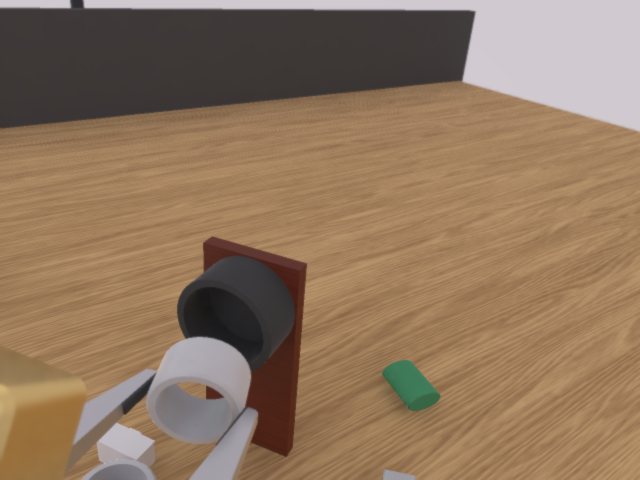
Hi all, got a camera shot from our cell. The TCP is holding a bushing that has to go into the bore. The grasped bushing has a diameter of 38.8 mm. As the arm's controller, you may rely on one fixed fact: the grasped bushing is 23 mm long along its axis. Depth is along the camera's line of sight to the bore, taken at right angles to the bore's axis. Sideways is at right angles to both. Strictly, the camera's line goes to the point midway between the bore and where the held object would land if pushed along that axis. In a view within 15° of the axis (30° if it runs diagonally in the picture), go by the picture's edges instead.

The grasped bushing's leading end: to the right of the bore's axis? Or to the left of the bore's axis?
Right
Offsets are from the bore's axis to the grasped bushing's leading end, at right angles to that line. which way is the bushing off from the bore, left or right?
right
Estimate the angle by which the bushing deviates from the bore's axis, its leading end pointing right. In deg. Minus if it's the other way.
-17
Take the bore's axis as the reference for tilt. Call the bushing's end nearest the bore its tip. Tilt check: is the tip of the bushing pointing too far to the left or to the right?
left
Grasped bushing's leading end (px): (206, 372)
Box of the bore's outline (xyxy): [183, 287, 263, 367]
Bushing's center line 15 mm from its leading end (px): (198, 397)
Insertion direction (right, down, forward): [0.40, -0.40, 0.83]
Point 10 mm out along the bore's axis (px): (210, 339)
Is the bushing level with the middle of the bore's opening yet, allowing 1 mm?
No
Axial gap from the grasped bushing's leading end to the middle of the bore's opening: 28 mm
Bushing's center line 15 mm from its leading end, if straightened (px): (185, 394)
